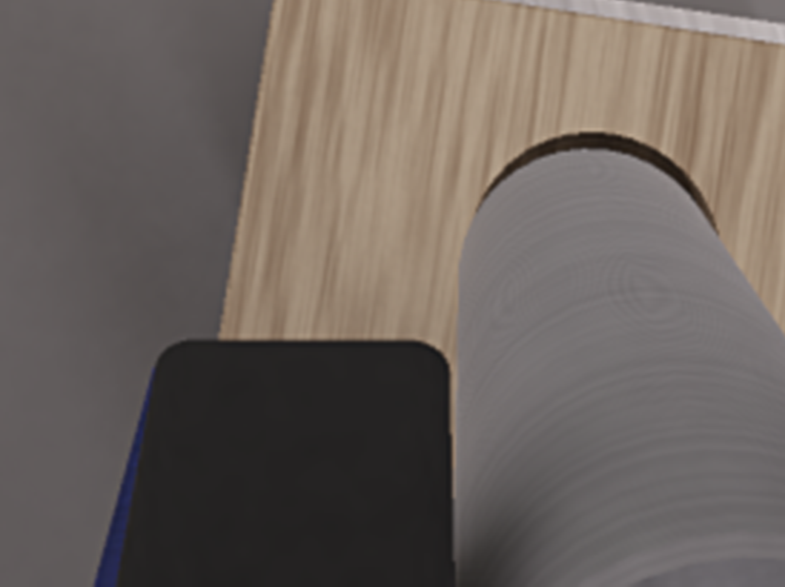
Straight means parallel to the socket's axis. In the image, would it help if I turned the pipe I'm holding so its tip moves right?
Yes
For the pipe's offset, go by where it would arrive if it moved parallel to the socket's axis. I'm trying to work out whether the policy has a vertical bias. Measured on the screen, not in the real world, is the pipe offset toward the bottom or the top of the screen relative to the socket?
Top
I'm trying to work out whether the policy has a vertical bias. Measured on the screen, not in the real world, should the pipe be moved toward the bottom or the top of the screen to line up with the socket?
Bottom
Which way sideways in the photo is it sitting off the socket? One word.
left
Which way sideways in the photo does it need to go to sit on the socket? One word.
right
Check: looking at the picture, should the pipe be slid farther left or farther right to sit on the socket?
Farther right
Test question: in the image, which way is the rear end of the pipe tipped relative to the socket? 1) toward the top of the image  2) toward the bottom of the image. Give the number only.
2
